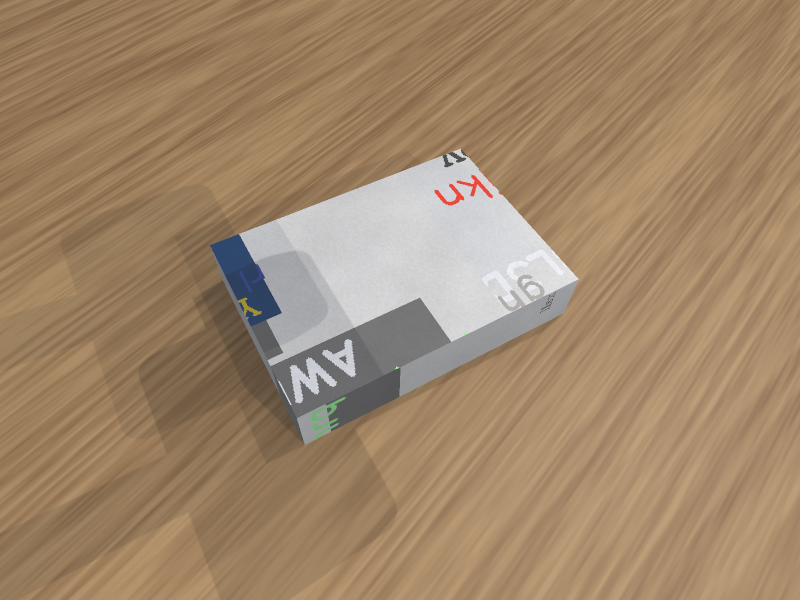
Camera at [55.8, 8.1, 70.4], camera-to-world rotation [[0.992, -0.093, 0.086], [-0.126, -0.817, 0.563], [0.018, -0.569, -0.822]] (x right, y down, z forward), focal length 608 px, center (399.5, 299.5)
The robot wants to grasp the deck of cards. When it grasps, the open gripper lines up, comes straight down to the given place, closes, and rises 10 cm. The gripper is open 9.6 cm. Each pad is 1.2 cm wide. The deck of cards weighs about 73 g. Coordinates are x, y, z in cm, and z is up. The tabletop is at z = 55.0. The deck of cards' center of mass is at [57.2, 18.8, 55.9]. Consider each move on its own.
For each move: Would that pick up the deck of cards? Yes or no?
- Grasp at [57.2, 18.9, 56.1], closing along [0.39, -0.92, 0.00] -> Yes
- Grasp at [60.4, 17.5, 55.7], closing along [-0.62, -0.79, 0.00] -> No
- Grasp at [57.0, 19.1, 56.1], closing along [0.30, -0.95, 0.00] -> Yes
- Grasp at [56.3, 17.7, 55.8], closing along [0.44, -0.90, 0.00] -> Yes
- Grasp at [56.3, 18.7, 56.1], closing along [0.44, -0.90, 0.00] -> Yes
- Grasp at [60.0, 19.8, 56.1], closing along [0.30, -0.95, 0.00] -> Yes
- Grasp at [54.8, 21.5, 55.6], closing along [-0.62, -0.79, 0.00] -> No
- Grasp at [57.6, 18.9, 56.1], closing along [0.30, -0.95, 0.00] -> Yes
